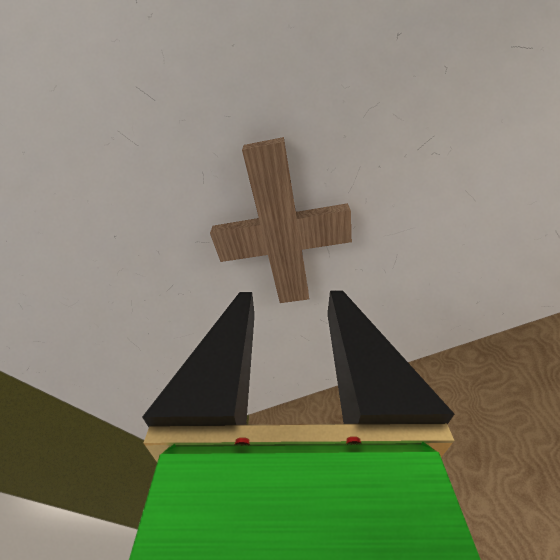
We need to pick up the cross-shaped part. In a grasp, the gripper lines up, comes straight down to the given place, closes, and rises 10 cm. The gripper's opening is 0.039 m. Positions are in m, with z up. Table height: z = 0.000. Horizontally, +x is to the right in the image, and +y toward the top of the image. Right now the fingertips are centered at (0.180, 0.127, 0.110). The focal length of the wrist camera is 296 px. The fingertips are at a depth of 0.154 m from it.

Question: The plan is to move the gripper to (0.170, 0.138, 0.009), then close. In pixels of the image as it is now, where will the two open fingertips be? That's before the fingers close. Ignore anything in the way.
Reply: (249, 200) and (300, 199)

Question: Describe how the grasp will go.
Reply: It's held firmly, and lifts cleanly.

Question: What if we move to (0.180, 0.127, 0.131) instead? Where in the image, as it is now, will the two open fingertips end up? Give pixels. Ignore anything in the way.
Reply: (250, 333) and (334, 332)

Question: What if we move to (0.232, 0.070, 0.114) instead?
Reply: (340, 373) and (402, 372)

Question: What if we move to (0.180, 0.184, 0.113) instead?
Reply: (244, 200) and (344, 198)

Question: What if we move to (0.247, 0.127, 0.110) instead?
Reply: (383, 303) and (458, 302)
